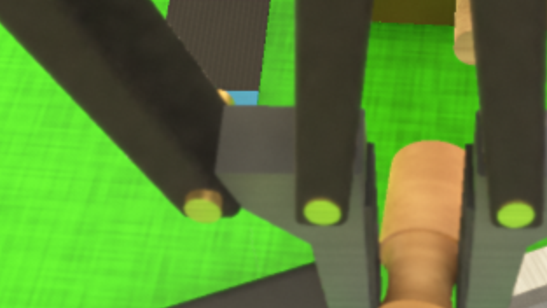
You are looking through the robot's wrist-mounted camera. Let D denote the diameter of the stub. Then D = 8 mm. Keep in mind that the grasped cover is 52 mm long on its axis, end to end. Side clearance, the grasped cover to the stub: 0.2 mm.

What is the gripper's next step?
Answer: Tilt the grasped cover's rear end 3° right, pivoting on its leading end. Shift the grasped cover 6 mm right. Then slide it straight on.
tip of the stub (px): (475, 48)
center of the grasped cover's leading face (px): (435, 171)
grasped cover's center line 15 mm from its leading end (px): (426, 241)
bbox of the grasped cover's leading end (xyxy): [391, 139, 479, 200]
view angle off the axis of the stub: 41°
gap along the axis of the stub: 30 mm
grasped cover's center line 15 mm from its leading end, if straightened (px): (431, 241)
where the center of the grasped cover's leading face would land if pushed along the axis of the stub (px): (443, 46)
